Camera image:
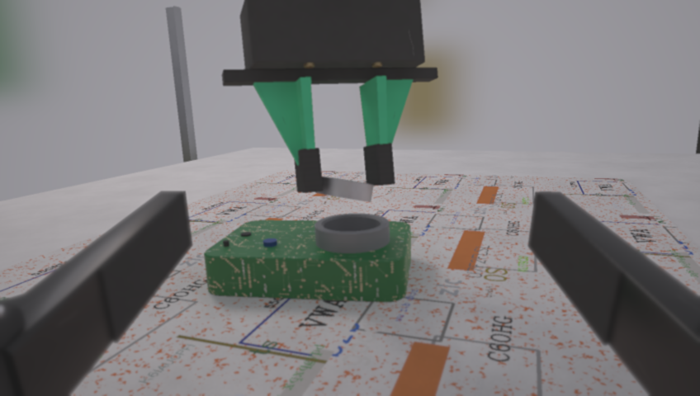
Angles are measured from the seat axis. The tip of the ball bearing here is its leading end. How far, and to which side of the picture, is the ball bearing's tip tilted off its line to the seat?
12° to the left
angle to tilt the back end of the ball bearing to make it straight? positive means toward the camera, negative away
+12°
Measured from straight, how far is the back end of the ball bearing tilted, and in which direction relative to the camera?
12°, away from the camera
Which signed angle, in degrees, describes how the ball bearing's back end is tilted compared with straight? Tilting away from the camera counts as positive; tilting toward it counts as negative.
+12°
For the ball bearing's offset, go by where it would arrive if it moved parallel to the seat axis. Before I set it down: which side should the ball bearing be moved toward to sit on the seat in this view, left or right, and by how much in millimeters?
Right, 4.0 millimeters
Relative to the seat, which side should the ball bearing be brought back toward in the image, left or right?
Right
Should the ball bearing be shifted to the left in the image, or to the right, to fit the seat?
It should be shifted to the right.
